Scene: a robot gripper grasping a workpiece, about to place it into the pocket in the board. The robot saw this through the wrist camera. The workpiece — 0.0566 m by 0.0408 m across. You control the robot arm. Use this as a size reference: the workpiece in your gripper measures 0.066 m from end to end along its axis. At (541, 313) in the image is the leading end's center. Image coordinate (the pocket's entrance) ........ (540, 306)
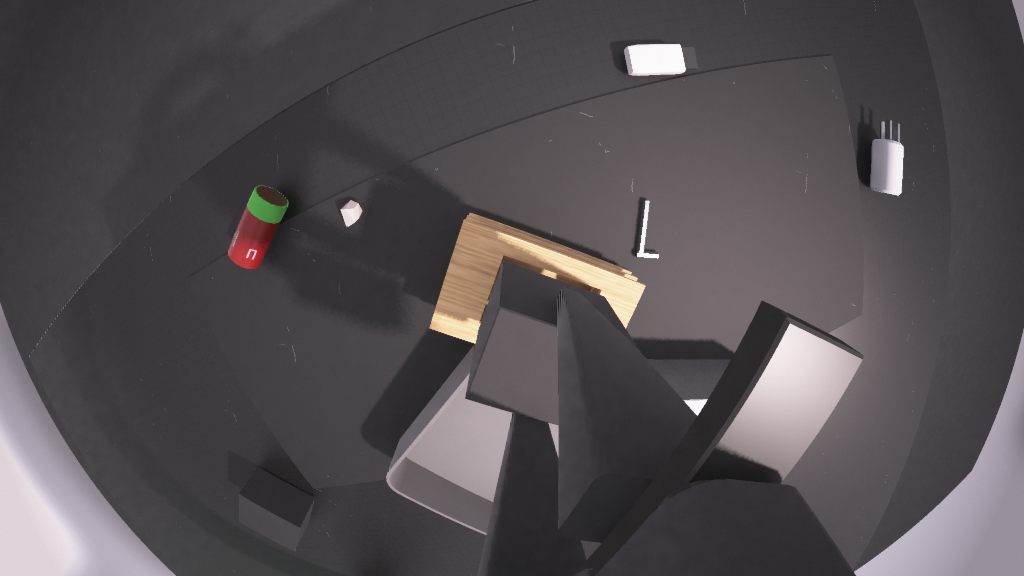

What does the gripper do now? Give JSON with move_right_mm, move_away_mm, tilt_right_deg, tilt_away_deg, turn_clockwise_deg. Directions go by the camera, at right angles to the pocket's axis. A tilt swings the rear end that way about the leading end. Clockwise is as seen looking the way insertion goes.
{"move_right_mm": 0.2, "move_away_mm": -0.1, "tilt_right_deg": 0, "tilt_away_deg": 0, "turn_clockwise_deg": 0}
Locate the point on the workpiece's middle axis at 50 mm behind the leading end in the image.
(549, 358)
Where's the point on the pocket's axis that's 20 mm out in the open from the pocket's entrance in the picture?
(542, 321)
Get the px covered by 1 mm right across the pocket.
1.8
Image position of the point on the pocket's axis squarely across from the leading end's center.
(541, 313)
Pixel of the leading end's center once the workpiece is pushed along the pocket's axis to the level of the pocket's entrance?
(539, 307)
